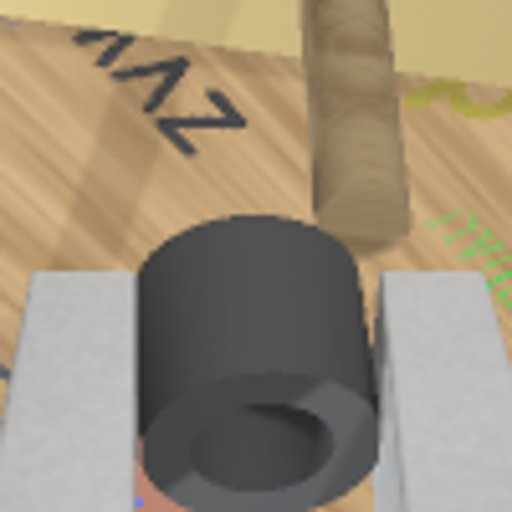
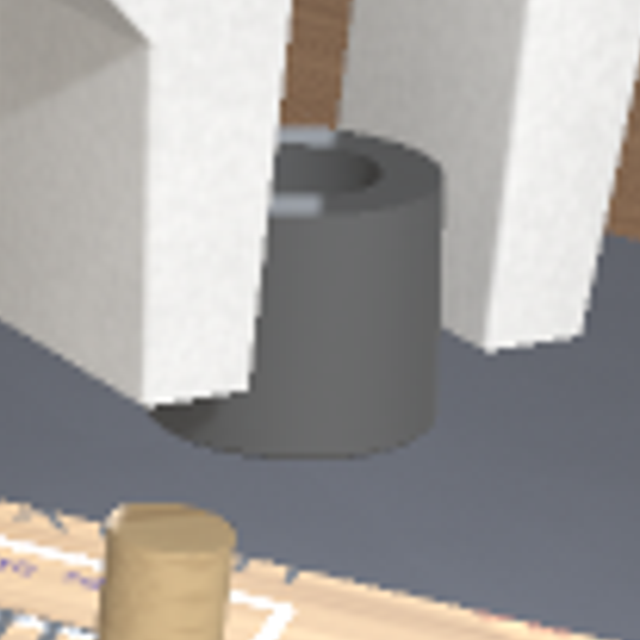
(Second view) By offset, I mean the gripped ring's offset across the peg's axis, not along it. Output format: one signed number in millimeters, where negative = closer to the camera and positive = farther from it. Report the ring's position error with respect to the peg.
6.3
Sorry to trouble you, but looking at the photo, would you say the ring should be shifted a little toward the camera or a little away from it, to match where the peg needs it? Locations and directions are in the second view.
toward
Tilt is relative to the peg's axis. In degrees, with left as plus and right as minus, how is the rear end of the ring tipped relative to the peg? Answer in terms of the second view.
+5°
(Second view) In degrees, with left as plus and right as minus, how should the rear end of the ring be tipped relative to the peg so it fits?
-5°
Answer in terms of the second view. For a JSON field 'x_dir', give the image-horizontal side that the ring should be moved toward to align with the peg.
left
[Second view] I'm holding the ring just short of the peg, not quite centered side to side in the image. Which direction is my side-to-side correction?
Leftward.
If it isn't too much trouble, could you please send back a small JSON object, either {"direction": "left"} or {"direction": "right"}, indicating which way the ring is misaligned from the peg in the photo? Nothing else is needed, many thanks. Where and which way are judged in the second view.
{"direction": "right"}
